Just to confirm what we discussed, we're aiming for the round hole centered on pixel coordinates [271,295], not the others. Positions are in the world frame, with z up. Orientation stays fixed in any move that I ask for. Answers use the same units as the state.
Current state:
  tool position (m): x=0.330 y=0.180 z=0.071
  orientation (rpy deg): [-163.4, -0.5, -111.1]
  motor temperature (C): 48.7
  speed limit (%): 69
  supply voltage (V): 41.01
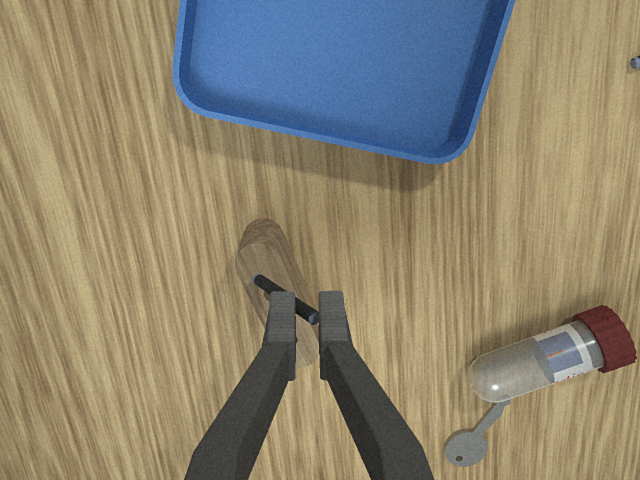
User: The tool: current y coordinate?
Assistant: 0.180
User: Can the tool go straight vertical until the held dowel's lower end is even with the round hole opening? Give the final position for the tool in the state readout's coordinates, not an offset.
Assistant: x=0.330 y=0.180 z=0.064
